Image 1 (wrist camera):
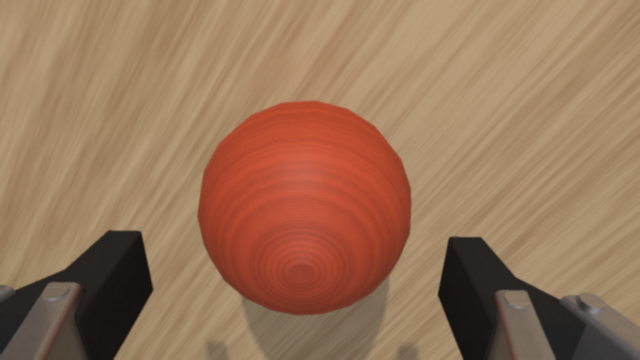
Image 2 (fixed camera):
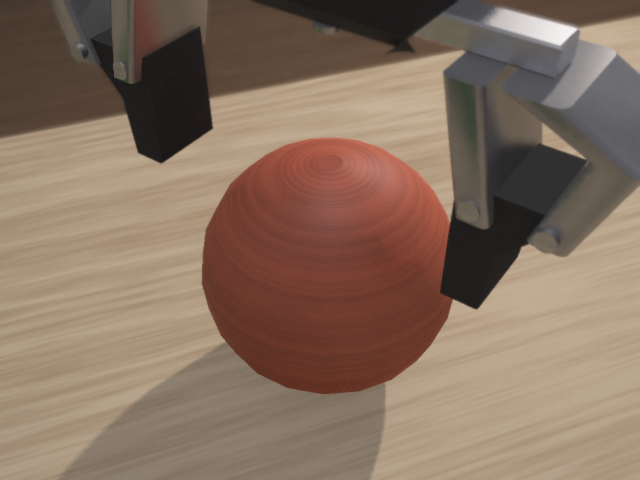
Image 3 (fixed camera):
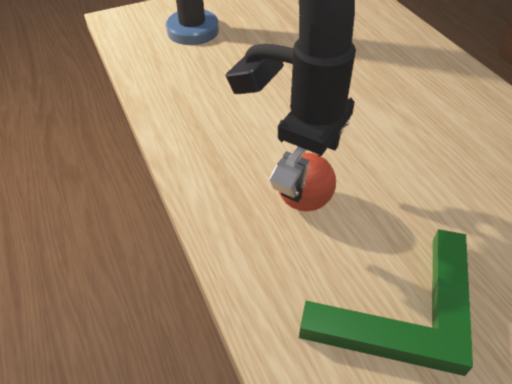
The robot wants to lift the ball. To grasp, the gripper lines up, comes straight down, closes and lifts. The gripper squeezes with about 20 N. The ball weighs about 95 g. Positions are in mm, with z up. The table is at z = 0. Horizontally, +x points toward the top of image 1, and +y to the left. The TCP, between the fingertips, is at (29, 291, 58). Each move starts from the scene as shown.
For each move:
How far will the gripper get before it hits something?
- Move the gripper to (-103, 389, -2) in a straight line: About 24 mm
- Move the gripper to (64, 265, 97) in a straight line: All the way
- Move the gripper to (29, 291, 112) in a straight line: All the way
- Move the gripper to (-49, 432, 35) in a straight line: About 16 mm
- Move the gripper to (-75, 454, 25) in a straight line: About 16 mm
